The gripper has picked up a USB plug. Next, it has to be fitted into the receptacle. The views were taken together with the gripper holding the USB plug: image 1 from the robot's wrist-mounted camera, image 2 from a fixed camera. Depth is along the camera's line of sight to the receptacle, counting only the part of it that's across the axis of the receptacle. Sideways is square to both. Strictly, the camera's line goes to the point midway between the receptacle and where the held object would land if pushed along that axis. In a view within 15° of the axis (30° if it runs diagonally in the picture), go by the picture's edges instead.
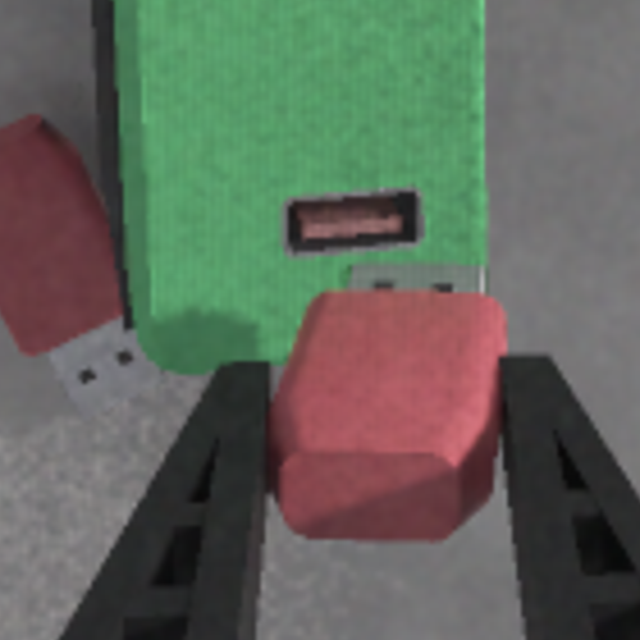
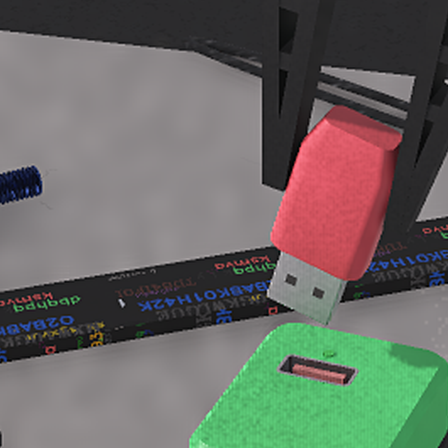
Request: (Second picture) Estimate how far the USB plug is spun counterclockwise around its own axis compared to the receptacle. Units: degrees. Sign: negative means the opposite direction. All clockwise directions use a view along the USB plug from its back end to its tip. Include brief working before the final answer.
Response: Across its tip, its midline runs from [270, 290] to [331, 320]
Matched to the receptacle, that would run from [270, 290] to [331, 320]
So it's rolled about 0°
Answer: 0

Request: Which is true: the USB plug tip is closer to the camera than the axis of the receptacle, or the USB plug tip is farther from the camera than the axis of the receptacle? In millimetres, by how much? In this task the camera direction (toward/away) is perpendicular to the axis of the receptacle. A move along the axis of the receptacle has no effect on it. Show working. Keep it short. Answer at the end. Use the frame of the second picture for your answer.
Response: The second picture: tip at [300, 305], receptacle at [317, 370]
The first picture: tip at [419, 284], receptacle at [353, 222]
Let g be the gap along the axis, d the offset away from the second picture's camera, and s the offset to the right in the second picture
s ≈ -3.0 mm
In the second picture it looks 11.3 mm out along the axis: 0.84 g + 0.55 d = 11.3
In the first picture it looks 7.8 mm out along the axis: 0.39 g + 0.92 d - 0.02 s = 7.8
Solving: g = 11.0 mm, d = 3.8 mm
Answer: farther, 3.8 mm

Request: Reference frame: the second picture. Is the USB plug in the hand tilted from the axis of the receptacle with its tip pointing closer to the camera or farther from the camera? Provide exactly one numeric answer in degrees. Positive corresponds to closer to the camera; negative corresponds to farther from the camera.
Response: -6
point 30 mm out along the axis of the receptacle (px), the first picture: [415, 350]
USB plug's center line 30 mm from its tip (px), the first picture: [383, 438]
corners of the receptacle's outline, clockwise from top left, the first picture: [287, 202], [417, 191], [418, 241], [288, 253]
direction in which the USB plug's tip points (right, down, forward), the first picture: [0.07, -0.24, 0.97]
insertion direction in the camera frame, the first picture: [-0.22, -0.22, 0.95]
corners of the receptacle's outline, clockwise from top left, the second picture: [289, 355], [356, 369], [346, 385], [278, 370]
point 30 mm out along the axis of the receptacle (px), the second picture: [318, 221]
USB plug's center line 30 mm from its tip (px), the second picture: [348, 169]
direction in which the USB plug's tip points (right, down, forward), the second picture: [-0.28, 0.83, 0.49]
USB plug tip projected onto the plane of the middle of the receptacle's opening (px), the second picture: [300, 358]
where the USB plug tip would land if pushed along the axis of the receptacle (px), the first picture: [396, 241]

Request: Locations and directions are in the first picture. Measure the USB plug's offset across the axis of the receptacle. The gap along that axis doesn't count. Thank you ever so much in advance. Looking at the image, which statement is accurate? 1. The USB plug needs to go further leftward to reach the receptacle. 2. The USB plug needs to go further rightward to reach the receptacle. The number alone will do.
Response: 1

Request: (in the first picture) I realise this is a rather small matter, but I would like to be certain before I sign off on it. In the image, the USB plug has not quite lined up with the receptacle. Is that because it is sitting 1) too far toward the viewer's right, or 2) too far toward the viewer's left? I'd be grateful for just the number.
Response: 1
